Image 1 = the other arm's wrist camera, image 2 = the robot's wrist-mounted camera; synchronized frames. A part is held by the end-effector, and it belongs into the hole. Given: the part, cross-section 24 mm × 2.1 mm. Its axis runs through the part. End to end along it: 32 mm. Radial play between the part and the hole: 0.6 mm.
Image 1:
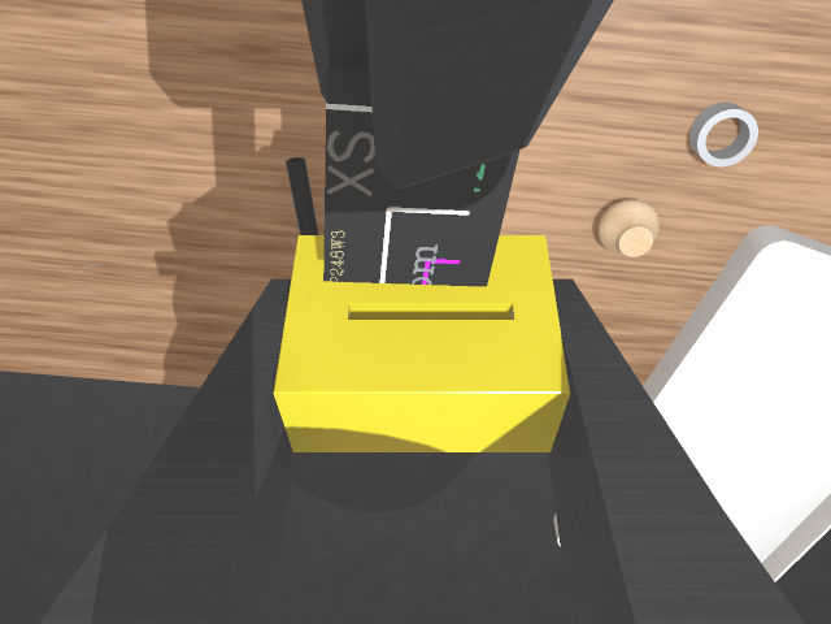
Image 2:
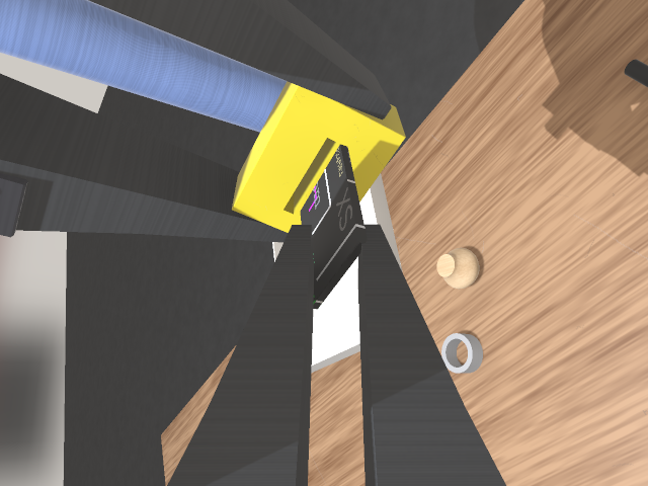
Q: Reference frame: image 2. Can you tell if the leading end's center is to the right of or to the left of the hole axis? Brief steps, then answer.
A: Leading end at (322, 180), hole at (309, 177)
Gap along the axis ≈ 5.2 mm
Pushed straight in, it lands at (321, 169)
Its miss has a component of 12.8 px to the right
Scale that way ≈ 3.77 px/mm
Offset = 12.8 / 3.77 = 3.4 mm
So: right

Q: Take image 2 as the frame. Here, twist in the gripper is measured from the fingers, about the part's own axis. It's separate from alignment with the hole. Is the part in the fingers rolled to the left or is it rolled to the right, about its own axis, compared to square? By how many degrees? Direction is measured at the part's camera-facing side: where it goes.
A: 27° right

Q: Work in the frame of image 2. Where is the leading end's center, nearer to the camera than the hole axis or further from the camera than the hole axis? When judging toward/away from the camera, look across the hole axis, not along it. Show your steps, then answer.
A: Image 2: leading end at (322, 180), hole at (309, 177)
Image 1: leading end at (405, 280), hole at (431, 311)
Let g be the gap along the axis, d the offset away from image 2's camera, and s the offset to the right in image 2
s ≈ 3.4 mm
In image 2 it looks 0.6 mm out along the axis: 0.52 g + 0.85 d - 0.02 s = 0.6
In image 1 it looks -3.8 mm across the axis (right is positive): 0.85 d - 0.52 s = -3.8
Solving: g = 5.2 mm, d = -2.4 mm
So: nearer

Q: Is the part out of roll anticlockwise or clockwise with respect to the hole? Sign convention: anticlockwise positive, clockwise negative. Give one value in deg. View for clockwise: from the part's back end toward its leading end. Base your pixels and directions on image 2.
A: 4

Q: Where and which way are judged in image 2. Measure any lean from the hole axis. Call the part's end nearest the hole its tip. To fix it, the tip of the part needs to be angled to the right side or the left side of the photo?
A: It needs to be angled to the right side.

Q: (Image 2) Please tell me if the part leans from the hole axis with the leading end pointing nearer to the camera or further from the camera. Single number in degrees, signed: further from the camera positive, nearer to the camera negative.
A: -10

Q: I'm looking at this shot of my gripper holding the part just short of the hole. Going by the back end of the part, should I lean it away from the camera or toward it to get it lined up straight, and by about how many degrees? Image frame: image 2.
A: Toward the camera, 10°
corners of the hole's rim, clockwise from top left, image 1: (349, 303), (512, 303), (514, 319), (347, 319)
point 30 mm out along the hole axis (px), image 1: (433, 153)
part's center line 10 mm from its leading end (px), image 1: (412, 225)
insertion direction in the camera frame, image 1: [0.00, 0.61, 0.79]
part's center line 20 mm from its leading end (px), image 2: (331, 237)
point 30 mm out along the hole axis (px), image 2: (310, 248)
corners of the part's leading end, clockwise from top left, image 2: (340, 143), (347, 146), (307, 212), (299, 210)
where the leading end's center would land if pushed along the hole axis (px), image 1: (406, 302)

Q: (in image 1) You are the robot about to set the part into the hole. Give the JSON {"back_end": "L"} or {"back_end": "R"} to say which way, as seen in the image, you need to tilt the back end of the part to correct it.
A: {"back_end": "L"}

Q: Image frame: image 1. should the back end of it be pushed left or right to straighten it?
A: left

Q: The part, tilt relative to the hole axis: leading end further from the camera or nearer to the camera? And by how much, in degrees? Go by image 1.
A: 8° nearer

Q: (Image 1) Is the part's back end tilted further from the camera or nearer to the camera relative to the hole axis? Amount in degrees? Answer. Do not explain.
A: 8° further
